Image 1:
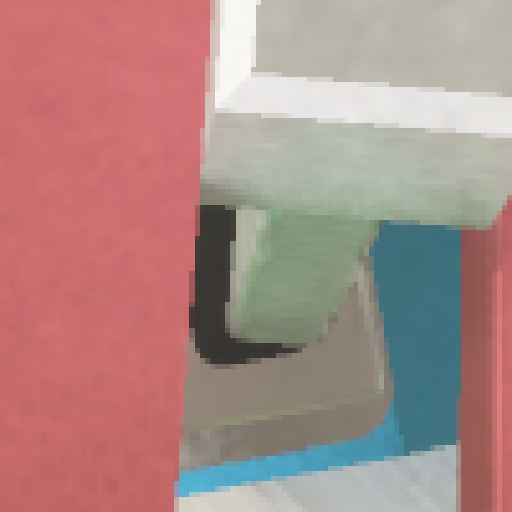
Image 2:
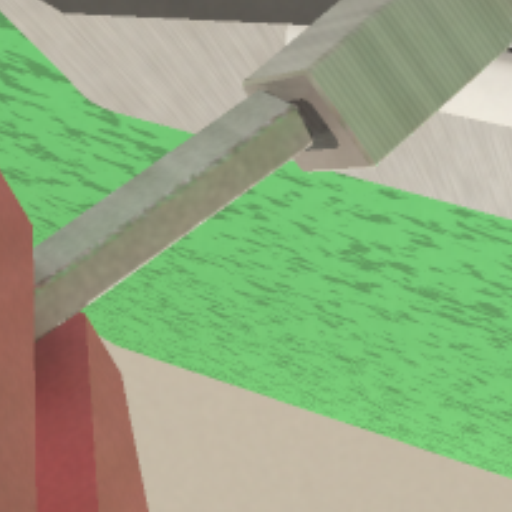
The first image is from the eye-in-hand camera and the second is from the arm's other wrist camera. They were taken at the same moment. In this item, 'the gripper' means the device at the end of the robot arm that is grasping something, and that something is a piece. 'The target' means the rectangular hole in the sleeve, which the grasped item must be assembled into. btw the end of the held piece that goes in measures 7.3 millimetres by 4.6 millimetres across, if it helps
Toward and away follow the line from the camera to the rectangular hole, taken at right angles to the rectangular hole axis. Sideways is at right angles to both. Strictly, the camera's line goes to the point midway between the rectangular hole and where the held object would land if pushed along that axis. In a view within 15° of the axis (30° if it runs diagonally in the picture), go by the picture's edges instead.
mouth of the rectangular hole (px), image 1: (242, 270)
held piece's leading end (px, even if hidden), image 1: (282, 266)
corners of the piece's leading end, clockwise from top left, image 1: (246, 193), (328, 200), (317, 340), (235, 332)
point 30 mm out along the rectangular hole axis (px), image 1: (264, 231)
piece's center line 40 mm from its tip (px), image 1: (363, 43)
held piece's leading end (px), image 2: (288, 114)
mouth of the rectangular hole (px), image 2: (303, 125)
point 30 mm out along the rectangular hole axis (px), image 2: (63, 332)
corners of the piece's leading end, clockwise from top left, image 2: (263, 90), (297, 105), (314, 138), (279, 122)
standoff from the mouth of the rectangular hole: 1 mm
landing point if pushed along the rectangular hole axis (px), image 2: (293, 110)
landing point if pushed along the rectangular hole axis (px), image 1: (281, 267)
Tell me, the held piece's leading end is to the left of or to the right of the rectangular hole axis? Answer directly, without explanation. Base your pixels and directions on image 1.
right
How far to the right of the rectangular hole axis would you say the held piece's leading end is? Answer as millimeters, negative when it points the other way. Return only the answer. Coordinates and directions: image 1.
2
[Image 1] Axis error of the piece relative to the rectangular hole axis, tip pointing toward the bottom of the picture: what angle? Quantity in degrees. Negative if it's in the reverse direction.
8.0
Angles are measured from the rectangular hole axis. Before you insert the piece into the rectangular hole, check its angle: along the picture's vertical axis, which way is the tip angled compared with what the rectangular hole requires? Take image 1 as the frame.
Down
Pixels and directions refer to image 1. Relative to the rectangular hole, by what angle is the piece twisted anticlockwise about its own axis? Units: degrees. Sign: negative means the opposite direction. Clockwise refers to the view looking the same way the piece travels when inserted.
-15.2
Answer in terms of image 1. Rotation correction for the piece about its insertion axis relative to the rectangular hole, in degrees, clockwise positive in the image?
-15.2
